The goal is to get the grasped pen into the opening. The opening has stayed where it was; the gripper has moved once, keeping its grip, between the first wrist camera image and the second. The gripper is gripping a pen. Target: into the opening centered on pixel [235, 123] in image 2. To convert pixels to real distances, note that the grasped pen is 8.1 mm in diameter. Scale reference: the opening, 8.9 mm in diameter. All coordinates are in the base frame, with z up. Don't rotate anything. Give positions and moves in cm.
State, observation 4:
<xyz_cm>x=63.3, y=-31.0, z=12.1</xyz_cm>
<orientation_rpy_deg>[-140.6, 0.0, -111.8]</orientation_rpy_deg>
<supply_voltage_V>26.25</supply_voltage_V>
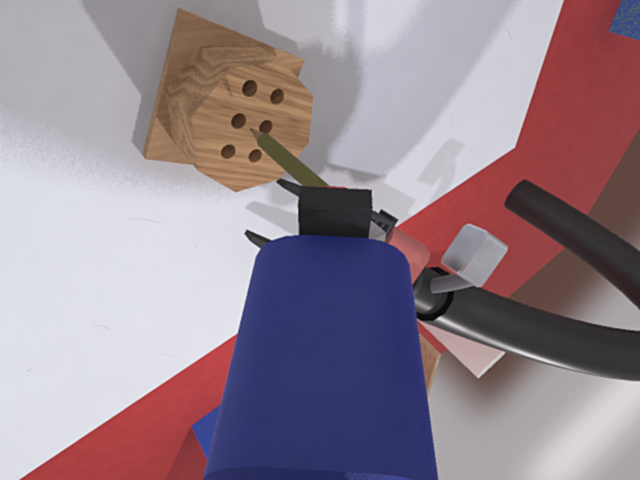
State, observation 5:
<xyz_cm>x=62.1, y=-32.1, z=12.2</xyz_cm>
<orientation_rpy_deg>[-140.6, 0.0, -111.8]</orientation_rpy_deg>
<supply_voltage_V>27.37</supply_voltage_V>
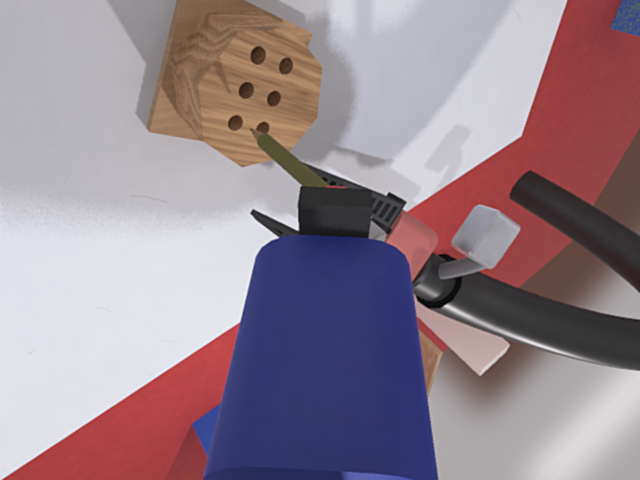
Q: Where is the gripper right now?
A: x=62.1, y=-32.1, z=12.2
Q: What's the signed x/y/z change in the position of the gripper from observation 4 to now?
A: x=-1.2, y=-1.1, z=0.1
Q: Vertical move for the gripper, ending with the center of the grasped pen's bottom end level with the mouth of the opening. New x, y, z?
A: x=62.1, y=-32.1, z=11.3
